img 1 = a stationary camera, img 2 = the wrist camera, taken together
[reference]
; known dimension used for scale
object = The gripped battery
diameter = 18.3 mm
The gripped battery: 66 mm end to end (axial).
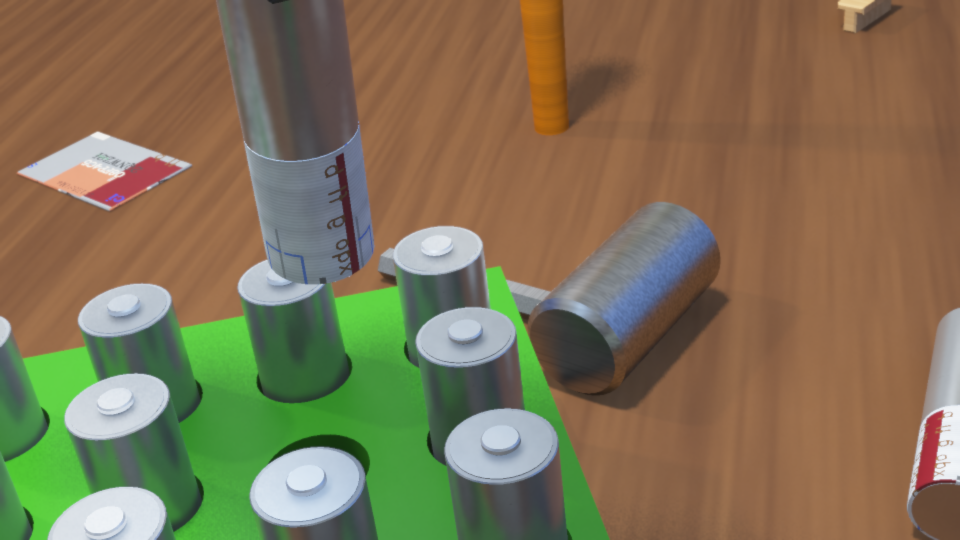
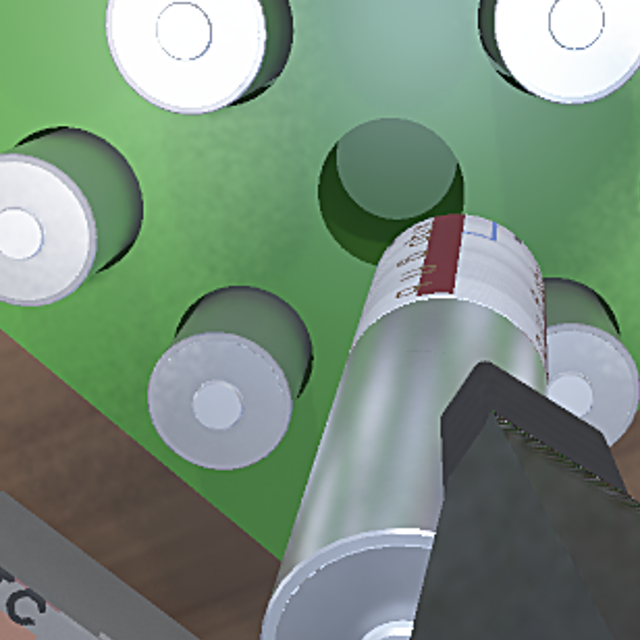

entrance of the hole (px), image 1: [316, 469]
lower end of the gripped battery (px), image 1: [321, 251]
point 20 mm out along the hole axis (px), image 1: [297, 385]
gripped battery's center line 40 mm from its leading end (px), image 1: [287, 45]
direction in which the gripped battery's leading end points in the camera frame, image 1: [0.04, 0.76, 0.64]
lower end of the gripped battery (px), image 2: [458, 298]
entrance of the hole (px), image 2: [391, 194]
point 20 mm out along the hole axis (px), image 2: [387, 218]
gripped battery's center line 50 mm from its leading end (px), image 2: [424, 537]
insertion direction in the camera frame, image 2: [0.00, -0.38, 0.92]
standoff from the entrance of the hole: 45.0 mm
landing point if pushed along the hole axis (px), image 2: [449, 226]
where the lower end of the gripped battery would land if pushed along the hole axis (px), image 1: [361, 452]
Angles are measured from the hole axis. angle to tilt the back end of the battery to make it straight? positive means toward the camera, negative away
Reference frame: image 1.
-8°
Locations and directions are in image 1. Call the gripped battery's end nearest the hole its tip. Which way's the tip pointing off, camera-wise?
Away from the camera.
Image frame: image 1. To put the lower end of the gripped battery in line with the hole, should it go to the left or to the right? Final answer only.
left
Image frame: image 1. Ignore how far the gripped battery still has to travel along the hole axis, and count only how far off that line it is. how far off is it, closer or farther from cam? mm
farther, 1.9 mm
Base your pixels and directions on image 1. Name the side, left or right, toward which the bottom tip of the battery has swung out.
left
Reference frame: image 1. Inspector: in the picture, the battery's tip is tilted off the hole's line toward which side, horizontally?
Left
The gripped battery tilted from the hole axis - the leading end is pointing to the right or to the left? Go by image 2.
right
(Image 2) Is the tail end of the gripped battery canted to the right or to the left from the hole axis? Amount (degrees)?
left, 4°
